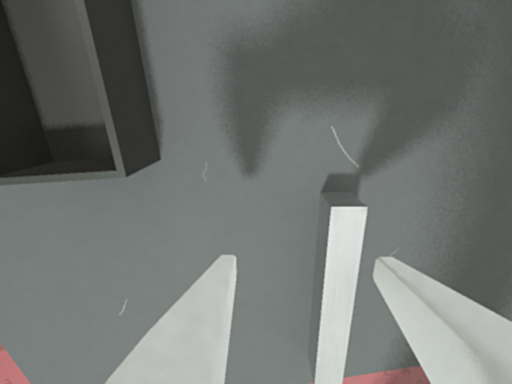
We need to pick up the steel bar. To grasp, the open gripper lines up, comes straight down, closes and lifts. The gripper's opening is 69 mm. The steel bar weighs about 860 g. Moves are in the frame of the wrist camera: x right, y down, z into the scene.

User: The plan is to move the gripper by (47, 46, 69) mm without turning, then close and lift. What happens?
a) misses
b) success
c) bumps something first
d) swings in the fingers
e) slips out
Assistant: b
